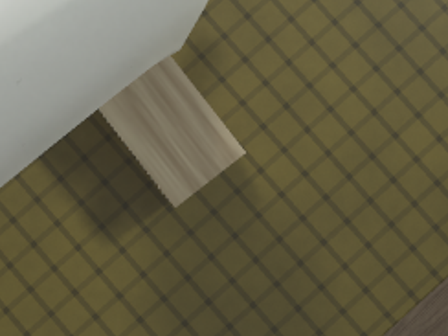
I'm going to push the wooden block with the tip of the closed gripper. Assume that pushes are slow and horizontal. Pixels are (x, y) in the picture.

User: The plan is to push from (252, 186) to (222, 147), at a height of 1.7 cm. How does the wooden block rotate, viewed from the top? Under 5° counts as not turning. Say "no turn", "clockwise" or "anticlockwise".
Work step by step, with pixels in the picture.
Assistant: In the picture, it goes mostly up.
The center of mass is at (167, 127).
The push's line passes right of the center of mass.
Pushing up, right of the center of mass, turns it counterclockwise.
Answer: anticlockwise
